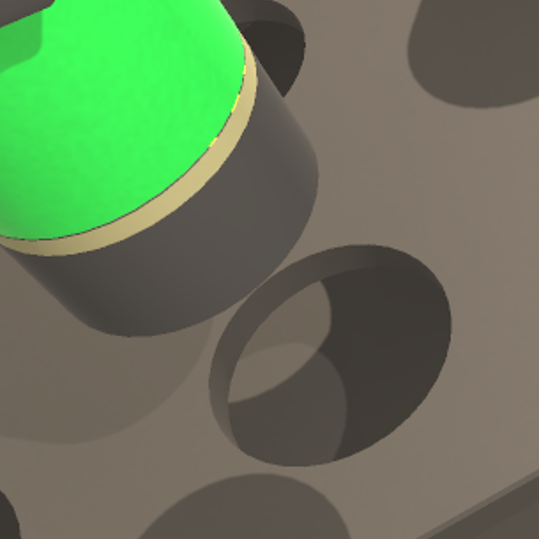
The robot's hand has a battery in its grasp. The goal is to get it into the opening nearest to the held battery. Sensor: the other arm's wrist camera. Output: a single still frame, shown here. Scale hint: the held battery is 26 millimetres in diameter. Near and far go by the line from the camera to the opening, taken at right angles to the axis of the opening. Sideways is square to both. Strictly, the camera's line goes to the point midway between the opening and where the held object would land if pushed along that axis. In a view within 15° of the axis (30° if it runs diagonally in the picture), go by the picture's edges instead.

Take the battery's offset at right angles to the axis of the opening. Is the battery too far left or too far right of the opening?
left
